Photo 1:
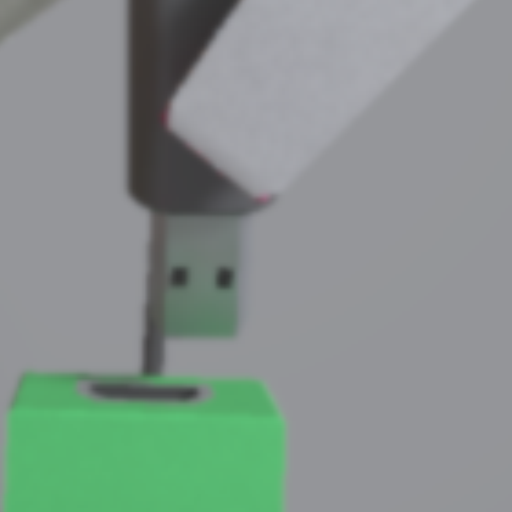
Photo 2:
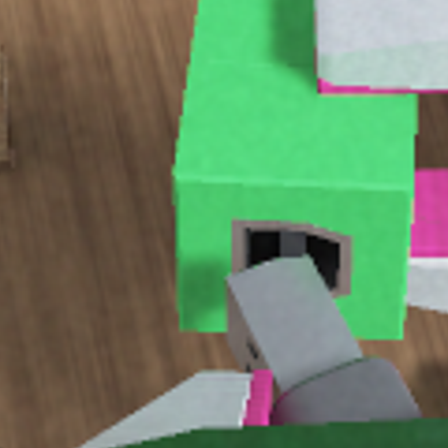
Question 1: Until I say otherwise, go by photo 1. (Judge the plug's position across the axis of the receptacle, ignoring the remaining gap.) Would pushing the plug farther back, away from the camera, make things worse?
Yes

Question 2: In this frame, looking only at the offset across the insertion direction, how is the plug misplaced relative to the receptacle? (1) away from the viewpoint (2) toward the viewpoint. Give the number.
1

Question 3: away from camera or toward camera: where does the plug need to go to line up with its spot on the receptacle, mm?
toward camera, 1.9 mm

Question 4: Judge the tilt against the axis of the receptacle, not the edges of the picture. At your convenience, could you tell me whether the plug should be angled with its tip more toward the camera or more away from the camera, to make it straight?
Toward

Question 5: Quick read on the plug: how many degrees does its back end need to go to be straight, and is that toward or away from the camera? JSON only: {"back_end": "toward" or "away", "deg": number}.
{"back_end": "away", "deg": 27}

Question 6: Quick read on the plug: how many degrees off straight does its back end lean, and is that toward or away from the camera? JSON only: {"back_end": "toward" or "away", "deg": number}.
{"back_end": "toward", "deg": 27}

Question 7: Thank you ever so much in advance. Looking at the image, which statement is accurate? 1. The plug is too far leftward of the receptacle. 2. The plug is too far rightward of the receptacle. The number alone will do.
2

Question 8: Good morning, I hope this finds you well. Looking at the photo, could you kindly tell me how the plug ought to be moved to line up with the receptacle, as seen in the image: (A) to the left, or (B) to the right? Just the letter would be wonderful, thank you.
A
